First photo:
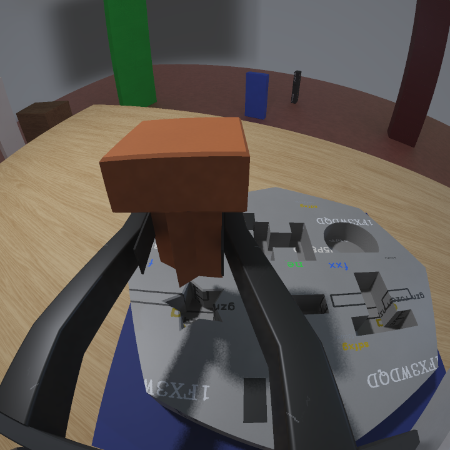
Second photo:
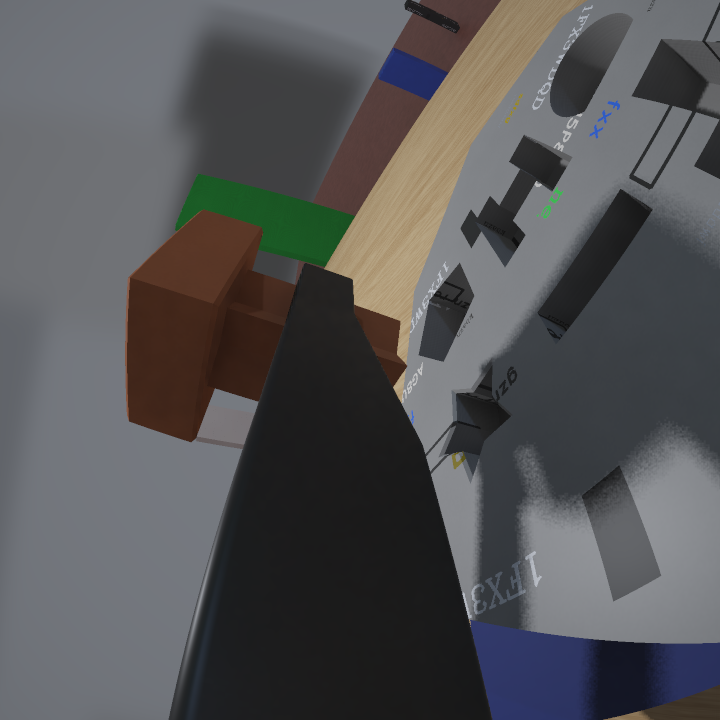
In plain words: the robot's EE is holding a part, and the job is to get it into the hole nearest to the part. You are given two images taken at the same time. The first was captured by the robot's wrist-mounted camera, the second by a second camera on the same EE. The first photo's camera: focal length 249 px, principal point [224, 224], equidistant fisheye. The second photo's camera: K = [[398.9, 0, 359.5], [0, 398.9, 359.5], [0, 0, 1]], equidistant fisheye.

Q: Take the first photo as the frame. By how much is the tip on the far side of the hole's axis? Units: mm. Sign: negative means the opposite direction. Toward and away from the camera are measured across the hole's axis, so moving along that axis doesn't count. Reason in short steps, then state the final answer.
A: The first photo: tip at [194, 262], hole at [195, 303]
The second photo: tip at [382, 379], hole at [471, 420]
Let g be the gap along the axis, d the offset away from the first photo's camera, and s the offset to the right in the first photo
s ≈ 2.5 mm
In the first photo it looks 19.8 mm out along the axis: 0.57 g + 0.82 d - 0.01 s = 19.8
In the second photo it looks 26.4 mm out along the axis: 0.86 g + 0.45 d - 0.25 s = 26.4
Solving: g = 29.5 mm, d = 3.7 mm
Answer: 3.7

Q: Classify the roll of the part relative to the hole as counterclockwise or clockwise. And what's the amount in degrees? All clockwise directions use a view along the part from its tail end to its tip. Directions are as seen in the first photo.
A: Counterclockwise, 2 deg
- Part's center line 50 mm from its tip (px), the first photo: [184, 166]
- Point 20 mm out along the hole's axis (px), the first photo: [191, 280]
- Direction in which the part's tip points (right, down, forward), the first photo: [0.00, 0.79, 0.61]
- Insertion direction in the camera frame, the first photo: [0.00, 0.79, 0.61]
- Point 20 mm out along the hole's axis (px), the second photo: [412, 403]
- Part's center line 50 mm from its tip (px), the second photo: [205, 323]
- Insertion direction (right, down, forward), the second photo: [0.93, 0.29, 0.23]
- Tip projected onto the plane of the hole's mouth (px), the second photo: [471, 406]
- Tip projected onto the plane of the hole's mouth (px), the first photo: [198, 297]
